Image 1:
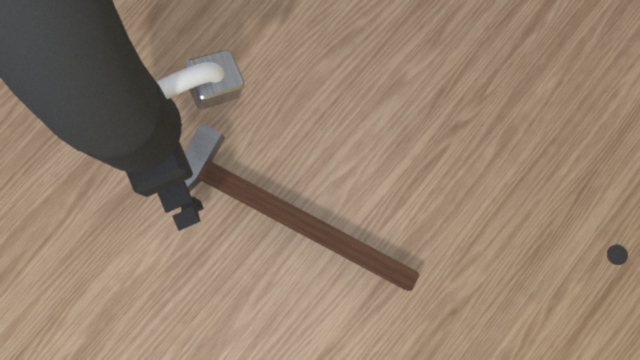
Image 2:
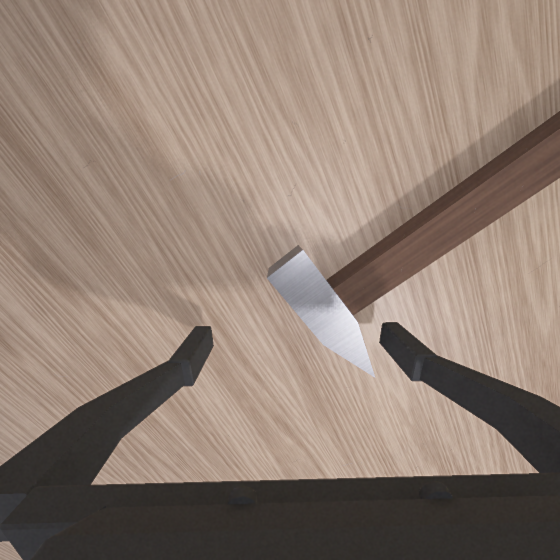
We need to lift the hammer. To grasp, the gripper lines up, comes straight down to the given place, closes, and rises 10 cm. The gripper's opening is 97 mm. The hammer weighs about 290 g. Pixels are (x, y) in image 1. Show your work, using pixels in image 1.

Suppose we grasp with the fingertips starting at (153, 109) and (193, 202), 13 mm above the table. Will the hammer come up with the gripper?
Way in: clear.
The fingers overlap it by 9 mm from their tips.
Width at the pads: 24 mm
Once gripped, the pads press on it about 10° from head-on.
Weight: about 290 g
Center of mass: (211, 171), 28 mm horizontally from the middle of where it's gripped
The pads can hold that.
Answer: Yes
